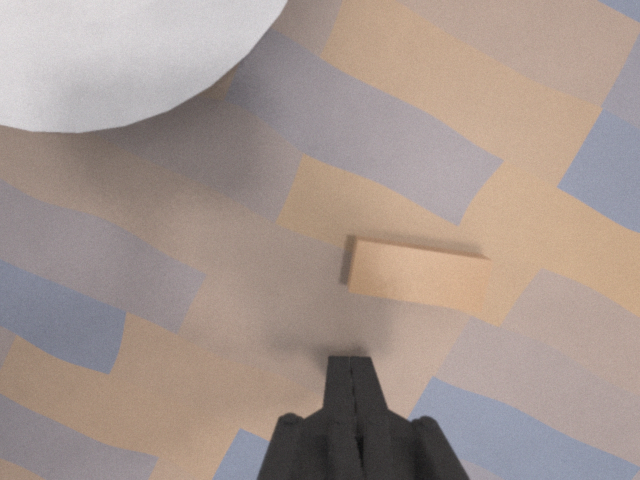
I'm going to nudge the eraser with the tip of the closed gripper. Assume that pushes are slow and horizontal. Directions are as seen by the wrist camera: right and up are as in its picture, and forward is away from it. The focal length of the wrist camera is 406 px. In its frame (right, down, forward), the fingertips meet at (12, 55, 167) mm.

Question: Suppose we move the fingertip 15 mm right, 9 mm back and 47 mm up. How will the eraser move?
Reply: It slides, and turns clockwise by about 35° (seen from above).

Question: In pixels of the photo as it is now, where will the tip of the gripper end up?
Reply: (389, 260)

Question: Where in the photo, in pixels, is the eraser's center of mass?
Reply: (417, 272)

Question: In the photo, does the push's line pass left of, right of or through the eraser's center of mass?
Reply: Left of it
